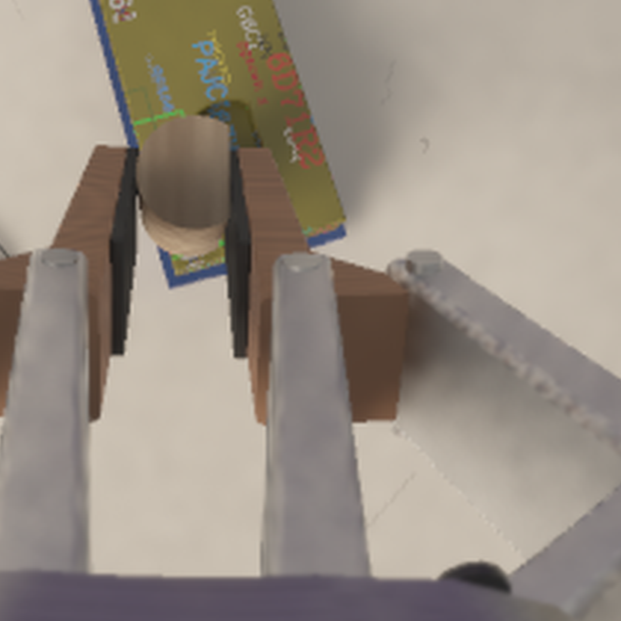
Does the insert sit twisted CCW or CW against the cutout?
It sits twisted 17° CW.
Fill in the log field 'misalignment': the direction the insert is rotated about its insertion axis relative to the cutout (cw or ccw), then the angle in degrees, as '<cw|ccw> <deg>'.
cw 17
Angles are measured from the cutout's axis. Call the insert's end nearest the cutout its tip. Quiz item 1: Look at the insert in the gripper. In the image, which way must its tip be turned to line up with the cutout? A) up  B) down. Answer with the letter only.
A
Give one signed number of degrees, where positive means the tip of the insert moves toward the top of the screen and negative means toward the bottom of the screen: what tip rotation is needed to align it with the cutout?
2
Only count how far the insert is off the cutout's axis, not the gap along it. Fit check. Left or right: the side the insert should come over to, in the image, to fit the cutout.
Right
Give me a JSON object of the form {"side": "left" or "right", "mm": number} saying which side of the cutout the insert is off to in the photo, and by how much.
{"side": "left", "mm": 9}
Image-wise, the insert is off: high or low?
Low
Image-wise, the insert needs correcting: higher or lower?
Higher
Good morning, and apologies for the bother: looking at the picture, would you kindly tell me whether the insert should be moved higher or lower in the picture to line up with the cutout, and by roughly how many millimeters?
Higher, by 14 mm
